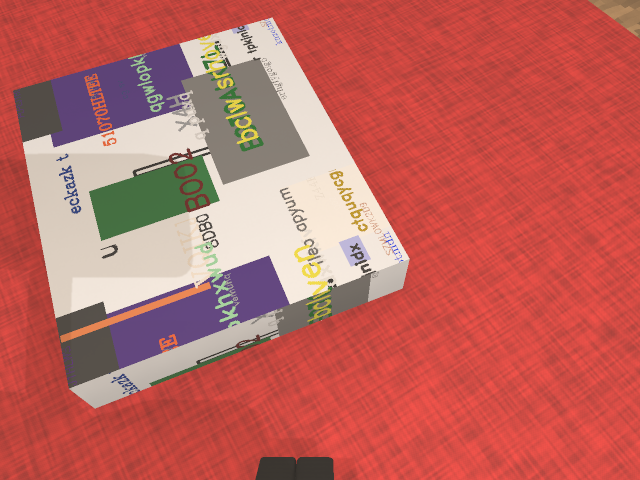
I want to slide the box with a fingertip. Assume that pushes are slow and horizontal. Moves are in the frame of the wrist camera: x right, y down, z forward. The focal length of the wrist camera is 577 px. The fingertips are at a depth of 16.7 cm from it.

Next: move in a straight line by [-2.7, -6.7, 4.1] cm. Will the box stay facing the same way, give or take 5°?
Yes

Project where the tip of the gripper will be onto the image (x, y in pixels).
[227, 238]
